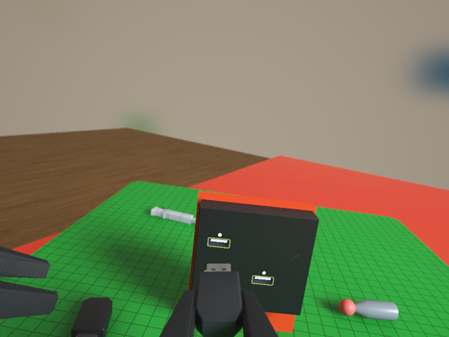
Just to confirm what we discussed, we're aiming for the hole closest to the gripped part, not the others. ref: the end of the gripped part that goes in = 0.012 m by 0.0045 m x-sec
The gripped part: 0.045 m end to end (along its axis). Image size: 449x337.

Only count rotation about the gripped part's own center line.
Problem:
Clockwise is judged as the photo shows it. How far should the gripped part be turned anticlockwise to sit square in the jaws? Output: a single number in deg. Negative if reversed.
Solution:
-1
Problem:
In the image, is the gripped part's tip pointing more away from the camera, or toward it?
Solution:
Away
